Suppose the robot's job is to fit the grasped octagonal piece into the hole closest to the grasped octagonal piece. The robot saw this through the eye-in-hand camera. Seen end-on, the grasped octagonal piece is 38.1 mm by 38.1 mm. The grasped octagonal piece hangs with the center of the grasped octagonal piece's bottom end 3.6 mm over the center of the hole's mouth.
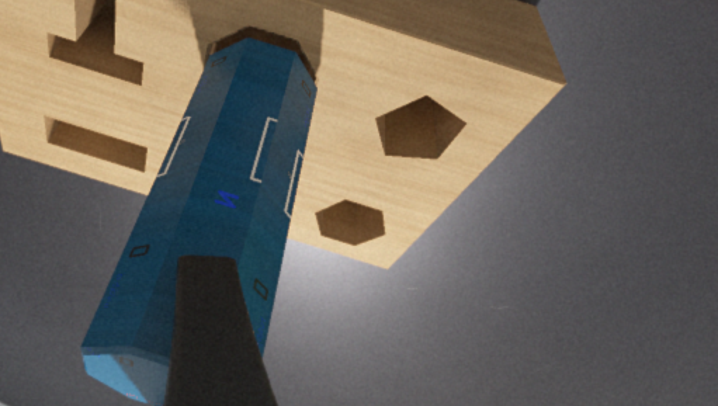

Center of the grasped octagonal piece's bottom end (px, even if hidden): [259, 87]
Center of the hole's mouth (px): [257, 81]
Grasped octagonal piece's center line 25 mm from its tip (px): [243, 136]
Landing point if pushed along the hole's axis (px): [260, 81]

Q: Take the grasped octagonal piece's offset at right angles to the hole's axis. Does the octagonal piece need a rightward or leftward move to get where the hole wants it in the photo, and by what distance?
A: Leftward, 1.2 mm

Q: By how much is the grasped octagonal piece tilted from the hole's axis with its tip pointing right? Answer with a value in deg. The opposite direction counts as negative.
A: 1.2

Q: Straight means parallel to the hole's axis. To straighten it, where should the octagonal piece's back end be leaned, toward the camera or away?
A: It should be leaned toward the camera.
